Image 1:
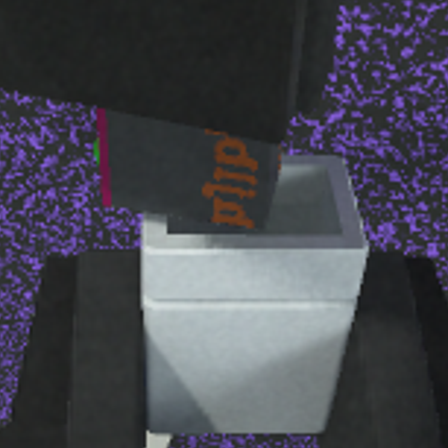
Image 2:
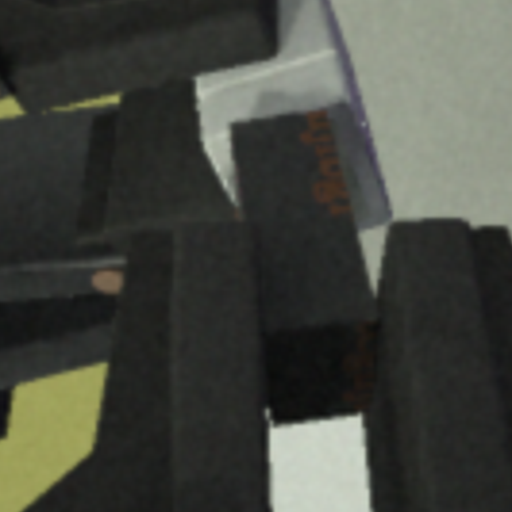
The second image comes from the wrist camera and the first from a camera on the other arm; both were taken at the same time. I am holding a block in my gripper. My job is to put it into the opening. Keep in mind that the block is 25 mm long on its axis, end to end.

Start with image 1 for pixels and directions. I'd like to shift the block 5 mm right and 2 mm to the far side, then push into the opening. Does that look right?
Not yet. Roll the block 14.7° counterclockwise, as seen from its tail end. Then make that move, and slide it straight in.

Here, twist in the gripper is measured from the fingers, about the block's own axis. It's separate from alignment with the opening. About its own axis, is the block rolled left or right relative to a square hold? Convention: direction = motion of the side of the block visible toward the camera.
right

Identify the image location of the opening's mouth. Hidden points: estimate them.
x=251, y=198

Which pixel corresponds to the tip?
x=193, y=189

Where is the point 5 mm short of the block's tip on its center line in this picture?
x=194, y=144

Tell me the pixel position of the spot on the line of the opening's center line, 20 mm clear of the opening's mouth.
x=266, y=7

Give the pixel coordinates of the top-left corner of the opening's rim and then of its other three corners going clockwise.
x=165, y=164, x=326, y=165, x=343, y=235, x=166, y=234

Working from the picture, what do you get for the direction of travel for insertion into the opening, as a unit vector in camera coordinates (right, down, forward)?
[0.00, 0.71, 0.71]

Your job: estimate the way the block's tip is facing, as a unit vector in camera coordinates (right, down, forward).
[0.01, 0.72, 0.69]

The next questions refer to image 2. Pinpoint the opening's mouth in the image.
x=304, y=185

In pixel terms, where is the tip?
x=279, y=168

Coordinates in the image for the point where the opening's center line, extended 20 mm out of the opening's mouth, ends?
x=336, y=344

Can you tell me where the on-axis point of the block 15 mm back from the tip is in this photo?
x=304, y=286

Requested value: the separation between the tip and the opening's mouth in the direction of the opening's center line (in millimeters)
2

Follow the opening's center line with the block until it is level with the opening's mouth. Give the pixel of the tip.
x=277, y=154

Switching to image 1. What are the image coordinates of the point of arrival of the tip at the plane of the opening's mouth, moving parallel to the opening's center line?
x=193, y=205

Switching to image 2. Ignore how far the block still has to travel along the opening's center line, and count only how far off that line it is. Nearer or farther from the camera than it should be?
nearer

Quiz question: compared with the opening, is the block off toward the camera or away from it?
Toward it
